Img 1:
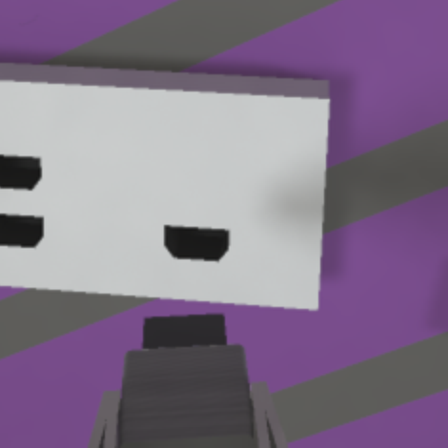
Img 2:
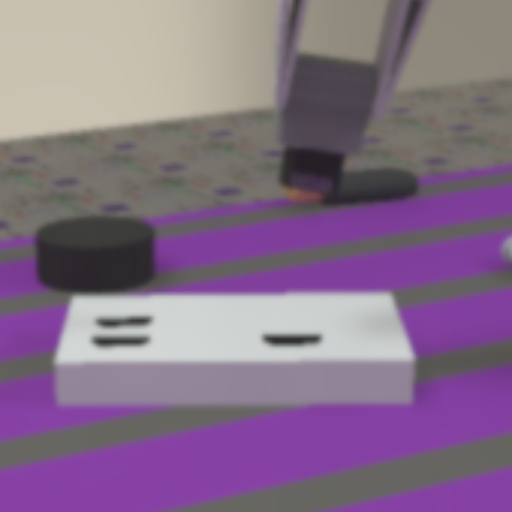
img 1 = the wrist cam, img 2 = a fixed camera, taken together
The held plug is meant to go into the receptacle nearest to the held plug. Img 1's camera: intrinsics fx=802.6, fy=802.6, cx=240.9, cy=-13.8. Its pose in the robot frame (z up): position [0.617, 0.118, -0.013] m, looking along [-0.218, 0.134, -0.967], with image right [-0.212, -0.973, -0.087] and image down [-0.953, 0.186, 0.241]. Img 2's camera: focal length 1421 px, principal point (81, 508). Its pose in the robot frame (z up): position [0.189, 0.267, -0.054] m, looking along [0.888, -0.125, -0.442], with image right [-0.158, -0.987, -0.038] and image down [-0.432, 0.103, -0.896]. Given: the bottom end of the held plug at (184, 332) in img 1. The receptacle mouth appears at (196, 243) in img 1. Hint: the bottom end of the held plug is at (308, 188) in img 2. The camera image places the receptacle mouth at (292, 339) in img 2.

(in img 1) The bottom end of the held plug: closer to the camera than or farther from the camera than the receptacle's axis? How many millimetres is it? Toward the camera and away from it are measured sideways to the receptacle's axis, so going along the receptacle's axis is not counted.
closer, 5.5 mm
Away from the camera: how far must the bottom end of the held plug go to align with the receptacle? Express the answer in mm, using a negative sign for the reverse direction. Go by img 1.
5.5
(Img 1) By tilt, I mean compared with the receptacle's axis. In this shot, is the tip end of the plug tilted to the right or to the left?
It's tilted to the left.
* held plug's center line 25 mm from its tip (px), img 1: (186, 438)
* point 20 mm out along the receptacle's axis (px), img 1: (182, 296)
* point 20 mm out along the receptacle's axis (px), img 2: (294, 263)
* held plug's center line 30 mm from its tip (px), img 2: (333, 63)
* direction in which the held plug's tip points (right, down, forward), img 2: [-0.13, 0.88, 0.45]
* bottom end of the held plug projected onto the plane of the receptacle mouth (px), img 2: (303, 333)
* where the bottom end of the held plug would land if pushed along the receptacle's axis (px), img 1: (209, 225)
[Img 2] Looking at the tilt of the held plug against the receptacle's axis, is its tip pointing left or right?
left
